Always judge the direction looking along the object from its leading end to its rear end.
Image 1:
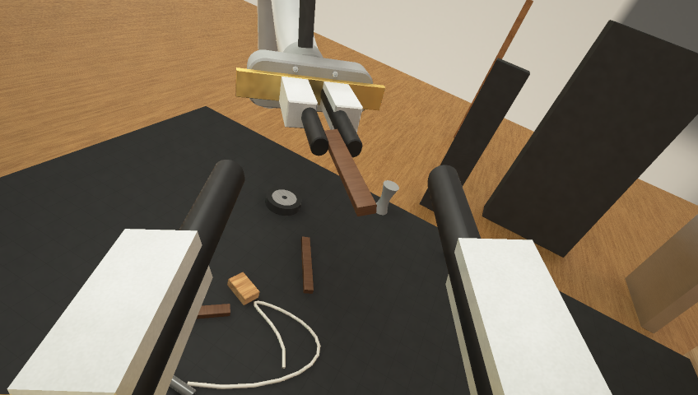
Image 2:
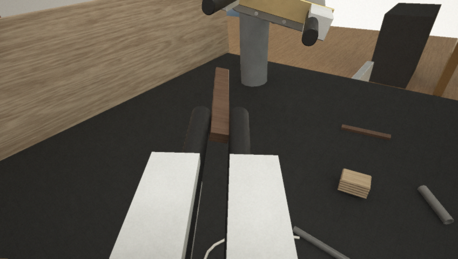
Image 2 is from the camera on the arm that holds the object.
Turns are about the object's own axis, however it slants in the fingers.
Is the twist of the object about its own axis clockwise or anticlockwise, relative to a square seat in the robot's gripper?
anticlockwise
